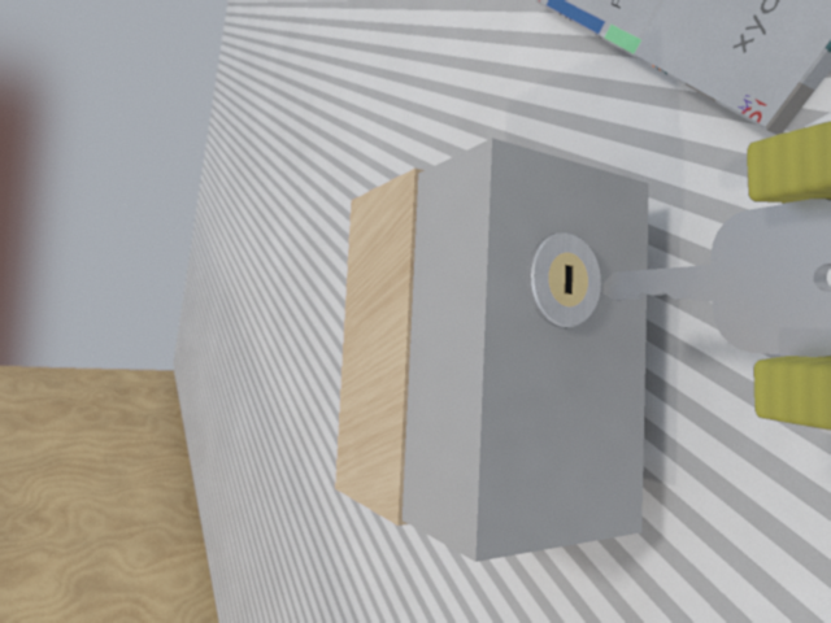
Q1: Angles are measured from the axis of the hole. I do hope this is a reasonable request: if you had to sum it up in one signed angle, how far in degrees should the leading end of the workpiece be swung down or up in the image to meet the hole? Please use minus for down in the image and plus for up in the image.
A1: -2°
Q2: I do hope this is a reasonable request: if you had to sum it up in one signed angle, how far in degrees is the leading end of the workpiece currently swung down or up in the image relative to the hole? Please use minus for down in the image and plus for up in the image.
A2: +2°
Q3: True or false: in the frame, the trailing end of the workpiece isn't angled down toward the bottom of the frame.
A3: False
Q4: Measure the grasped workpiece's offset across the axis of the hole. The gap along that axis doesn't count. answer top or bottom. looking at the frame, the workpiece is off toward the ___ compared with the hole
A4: bottom
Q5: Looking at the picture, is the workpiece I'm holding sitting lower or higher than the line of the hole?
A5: lower
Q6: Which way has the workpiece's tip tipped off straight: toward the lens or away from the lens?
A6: Away from the lens, by 5°.
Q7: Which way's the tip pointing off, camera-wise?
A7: Away from the camera.
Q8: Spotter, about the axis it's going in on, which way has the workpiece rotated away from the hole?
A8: Counterclockwise
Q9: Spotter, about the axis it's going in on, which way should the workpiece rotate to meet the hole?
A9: Clockwise
